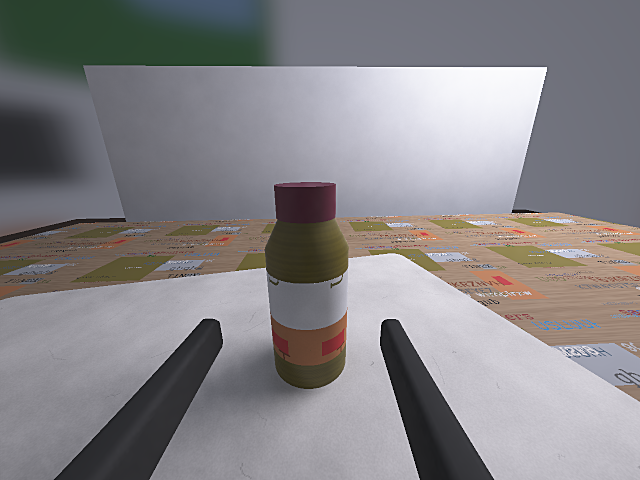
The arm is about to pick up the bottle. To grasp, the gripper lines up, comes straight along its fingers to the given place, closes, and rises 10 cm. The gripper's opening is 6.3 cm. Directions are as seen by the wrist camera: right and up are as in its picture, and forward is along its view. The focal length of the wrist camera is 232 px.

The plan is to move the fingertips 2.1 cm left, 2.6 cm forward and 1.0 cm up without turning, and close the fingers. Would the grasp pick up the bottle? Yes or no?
No

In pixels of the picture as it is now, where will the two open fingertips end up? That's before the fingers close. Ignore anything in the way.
[202, 292] and [326, 292]
